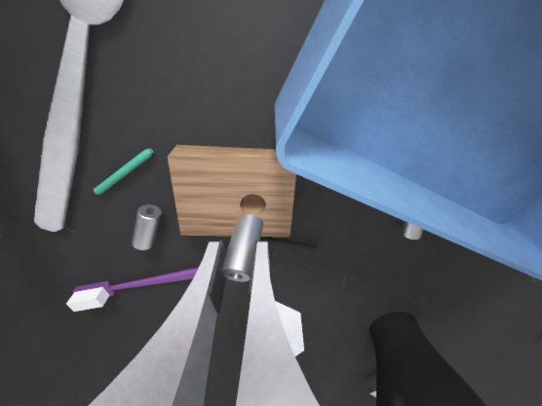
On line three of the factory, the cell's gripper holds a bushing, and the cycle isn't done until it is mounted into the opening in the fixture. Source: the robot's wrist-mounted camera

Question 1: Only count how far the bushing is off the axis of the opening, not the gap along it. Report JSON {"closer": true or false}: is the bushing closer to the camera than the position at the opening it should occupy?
{"closer": true}
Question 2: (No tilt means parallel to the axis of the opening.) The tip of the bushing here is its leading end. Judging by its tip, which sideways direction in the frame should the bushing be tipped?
Left
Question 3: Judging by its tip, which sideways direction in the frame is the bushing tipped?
Right
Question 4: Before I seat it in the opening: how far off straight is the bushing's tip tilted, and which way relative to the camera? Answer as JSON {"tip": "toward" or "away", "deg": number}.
{"tip": "toward", "deg": 20}
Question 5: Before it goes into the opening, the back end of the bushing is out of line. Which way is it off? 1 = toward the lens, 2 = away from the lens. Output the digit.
2
